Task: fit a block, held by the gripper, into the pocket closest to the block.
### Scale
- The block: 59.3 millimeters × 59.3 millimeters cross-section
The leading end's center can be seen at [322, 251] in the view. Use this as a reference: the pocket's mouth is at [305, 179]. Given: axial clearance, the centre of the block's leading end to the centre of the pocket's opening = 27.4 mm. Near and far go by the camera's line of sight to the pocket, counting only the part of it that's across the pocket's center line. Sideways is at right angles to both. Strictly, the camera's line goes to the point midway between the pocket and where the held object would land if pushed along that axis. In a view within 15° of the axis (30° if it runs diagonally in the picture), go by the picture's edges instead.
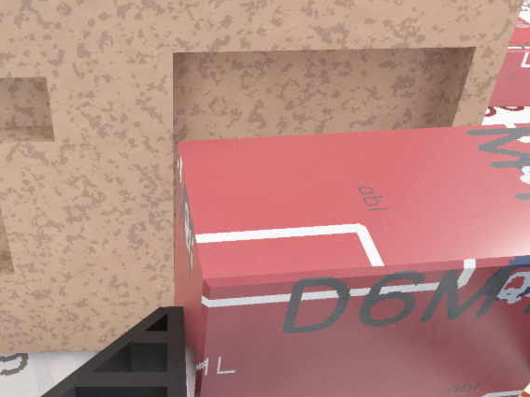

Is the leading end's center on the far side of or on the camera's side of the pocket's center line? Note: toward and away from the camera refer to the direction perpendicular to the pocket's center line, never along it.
Camera's side
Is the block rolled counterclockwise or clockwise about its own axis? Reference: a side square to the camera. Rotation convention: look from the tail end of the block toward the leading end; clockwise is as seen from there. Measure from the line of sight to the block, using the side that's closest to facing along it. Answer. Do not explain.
Clockwise
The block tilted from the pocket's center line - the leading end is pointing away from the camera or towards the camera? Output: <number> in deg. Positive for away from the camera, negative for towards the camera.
-9.4
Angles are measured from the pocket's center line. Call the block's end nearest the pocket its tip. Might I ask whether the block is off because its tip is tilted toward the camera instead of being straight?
Yes
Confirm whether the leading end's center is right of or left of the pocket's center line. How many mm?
Left, 2 mm
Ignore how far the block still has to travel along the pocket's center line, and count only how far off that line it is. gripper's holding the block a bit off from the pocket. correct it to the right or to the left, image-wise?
to the right
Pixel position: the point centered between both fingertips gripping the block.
[353, 323]
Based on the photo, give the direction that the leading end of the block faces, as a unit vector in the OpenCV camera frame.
[-0.10, -0.71, 0.70]
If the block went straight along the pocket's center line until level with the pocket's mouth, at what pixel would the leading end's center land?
[294, 178]
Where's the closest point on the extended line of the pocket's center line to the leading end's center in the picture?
[335, 252]
